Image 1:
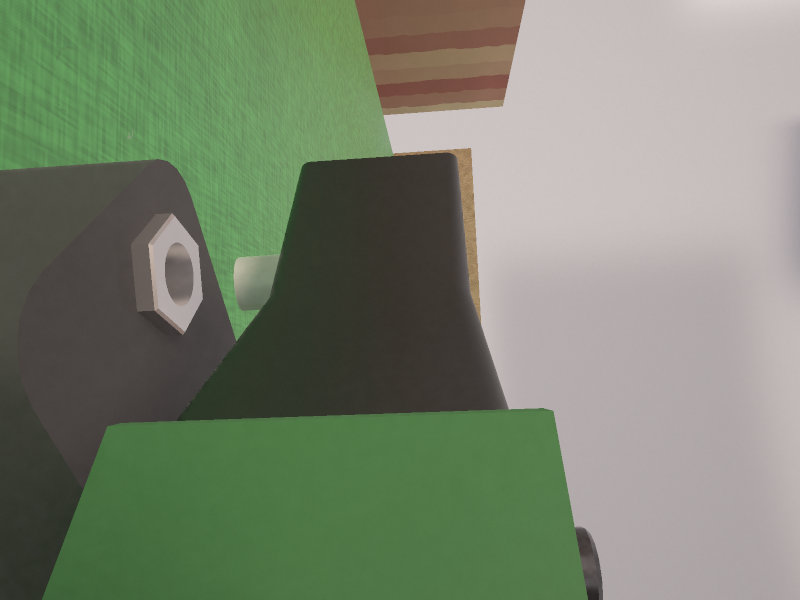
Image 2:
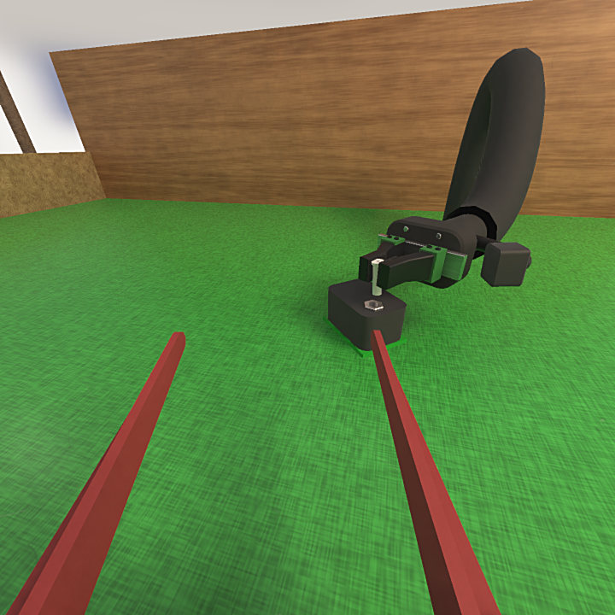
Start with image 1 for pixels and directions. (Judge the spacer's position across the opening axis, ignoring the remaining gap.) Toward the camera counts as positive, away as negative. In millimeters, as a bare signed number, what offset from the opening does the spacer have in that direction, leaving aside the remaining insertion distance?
2.2
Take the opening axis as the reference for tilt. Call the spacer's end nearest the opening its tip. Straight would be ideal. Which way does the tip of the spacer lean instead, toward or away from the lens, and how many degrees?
Toward the lens, 4°
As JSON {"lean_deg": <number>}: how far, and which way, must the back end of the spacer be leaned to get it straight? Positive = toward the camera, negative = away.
{"lean_deg": 4}
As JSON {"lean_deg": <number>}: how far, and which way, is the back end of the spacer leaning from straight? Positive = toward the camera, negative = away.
{"lean_deg": -4}
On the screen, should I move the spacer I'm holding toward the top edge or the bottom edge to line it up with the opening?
top
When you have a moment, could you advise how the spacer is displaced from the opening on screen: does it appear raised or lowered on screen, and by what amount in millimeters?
Lowered, 2.0 mm
